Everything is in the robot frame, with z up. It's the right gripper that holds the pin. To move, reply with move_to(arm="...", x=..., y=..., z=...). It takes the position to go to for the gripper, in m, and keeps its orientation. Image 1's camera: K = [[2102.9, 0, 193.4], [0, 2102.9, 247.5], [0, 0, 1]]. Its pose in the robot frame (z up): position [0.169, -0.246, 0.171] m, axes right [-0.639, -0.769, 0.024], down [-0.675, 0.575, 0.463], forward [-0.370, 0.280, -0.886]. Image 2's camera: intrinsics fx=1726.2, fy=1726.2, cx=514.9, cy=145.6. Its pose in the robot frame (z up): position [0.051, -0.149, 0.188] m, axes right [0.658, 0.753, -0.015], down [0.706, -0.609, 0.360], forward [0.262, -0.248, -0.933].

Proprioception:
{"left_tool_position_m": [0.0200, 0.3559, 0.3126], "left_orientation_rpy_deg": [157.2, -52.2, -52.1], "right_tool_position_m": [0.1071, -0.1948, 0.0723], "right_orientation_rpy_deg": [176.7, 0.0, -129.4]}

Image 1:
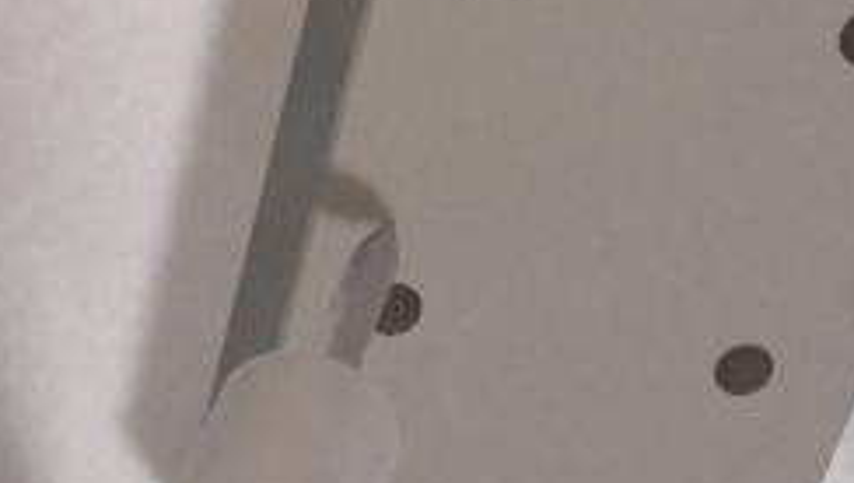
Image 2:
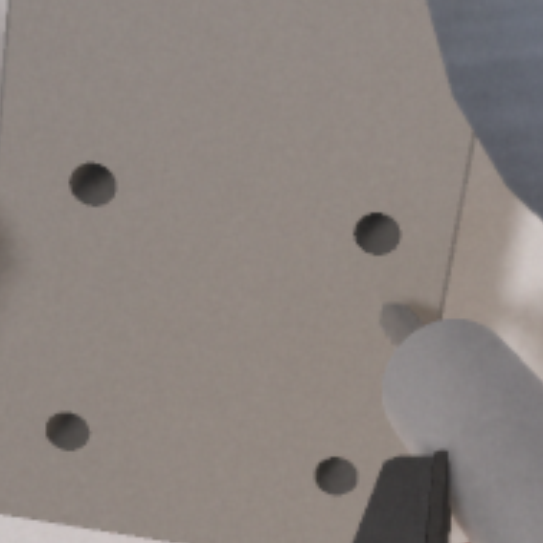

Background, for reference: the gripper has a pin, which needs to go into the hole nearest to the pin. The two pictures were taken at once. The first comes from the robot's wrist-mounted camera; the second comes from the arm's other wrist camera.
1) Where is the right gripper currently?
[0.1071, -0.1948, 0.0723]

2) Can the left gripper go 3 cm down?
move_to(arm="left", x=0.0200, y=0.3559, z=0.2826)

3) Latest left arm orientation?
[157.2, -52.2, -52.1]
